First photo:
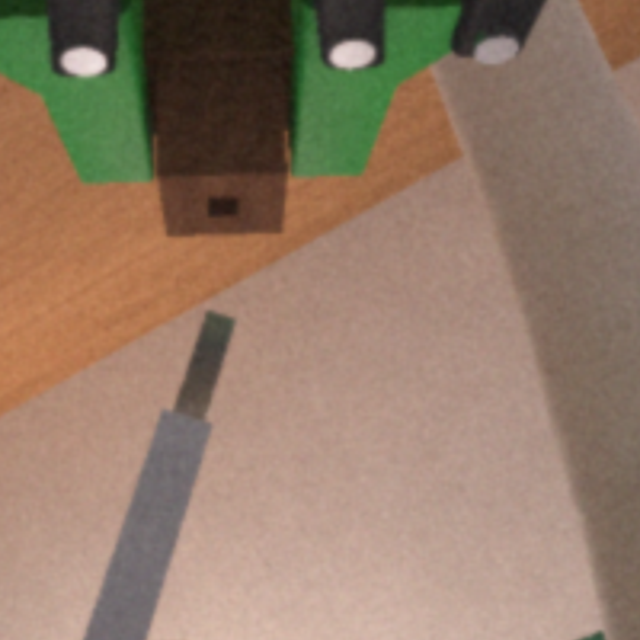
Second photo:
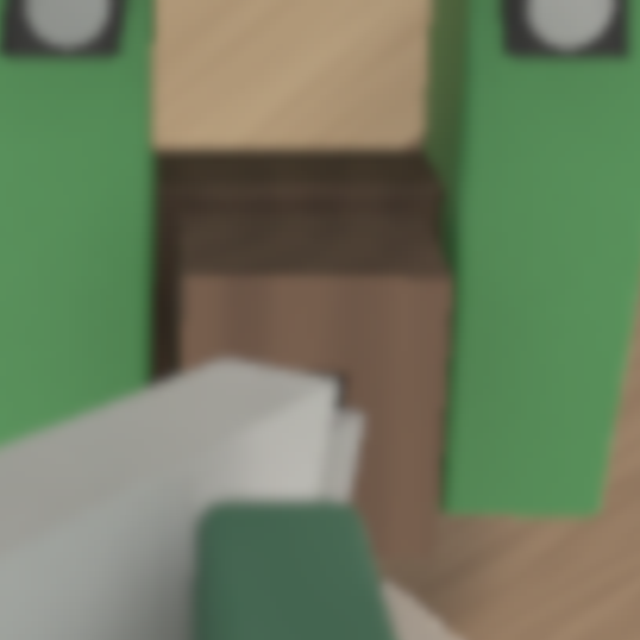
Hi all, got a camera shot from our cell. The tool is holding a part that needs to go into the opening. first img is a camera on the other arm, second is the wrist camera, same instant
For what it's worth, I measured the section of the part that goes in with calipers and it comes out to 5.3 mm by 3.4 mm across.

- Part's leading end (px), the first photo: (219, 324)
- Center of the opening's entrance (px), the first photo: (223, 206)
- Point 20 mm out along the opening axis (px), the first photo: (228, 368)
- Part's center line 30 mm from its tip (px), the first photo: (131, 592)
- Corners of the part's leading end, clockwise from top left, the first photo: (207, 308), (237, 318), (230, 340), (201, 331)
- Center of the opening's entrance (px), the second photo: (312, 421)
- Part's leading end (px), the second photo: (322, 458)
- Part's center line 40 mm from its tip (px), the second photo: (86, 609)
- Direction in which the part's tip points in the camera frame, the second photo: [0.31, -0.22, 0.93]
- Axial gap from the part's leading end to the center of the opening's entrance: 15.9 mm
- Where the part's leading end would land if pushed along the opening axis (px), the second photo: (298, 365)
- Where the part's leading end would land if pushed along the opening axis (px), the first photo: (215, 195)
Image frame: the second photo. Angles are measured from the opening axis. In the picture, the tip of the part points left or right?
right
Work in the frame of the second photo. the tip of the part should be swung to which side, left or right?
left
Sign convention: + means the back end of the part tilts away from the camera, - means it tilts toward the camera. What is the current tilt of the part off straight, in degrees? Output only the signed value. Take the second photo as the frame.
-15
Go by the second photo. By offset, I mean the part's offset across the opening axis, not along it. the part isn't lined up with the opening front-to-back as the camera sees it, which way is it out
forward, toward the camera
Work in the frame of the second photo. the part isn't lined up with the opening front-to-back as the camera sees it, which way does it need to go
back, away from the camera
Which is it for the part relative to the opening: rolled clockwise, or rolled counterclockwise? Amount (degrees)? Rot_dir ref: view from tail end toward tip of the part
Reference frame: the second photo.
Clockwise, 7°
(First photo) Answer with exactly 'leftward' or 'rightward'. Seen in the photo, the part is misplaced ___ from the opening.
leftward
